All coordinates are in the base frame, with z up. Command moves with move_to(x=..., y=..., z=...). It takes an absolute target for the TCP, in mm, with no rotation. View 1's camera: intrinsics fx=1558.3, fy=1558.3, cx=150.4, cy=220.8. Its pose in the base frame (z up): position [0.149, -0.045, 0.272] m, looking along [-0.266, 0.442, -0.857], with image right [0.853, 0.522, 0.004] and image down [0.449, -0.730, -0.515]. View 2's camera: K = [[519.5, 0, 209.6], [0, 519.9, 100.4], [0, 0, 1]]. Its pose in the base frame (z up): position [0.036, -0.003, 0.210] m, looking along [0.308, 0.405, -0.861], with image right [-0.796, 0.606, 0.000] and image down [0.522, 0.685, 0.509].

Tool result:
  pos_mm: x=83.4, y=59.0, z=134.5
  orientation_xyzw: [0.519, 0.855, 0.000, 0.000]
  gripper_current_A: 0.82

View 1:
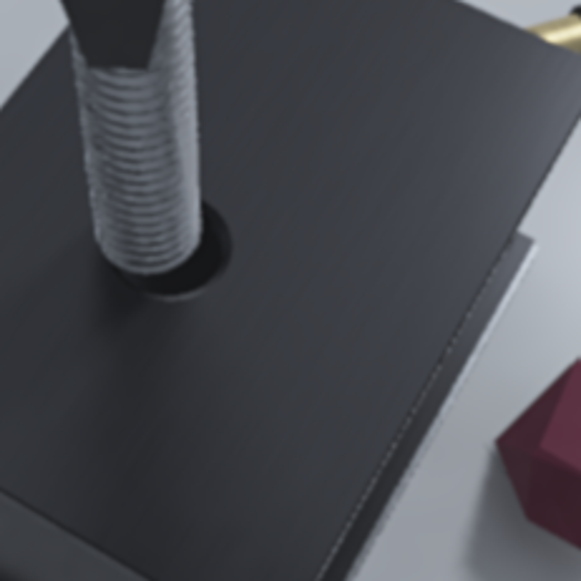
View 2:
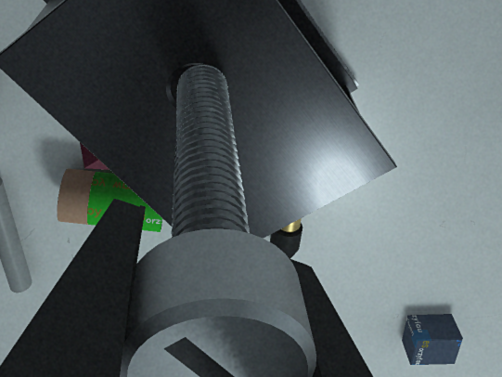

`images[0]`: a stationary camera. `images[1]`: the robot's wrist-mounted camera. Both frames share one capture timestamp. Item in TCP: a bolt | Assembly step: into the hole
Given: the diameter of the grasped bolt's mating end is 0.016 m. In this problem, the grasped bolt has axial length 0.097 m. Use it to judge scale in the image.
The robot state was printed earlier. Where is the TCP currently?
x=83.4, y=59.0, z=134.5
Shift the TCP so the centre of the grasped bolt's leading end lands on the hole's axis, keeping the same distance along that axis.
move_to(x=86.7, y=60.0, z=134.5)
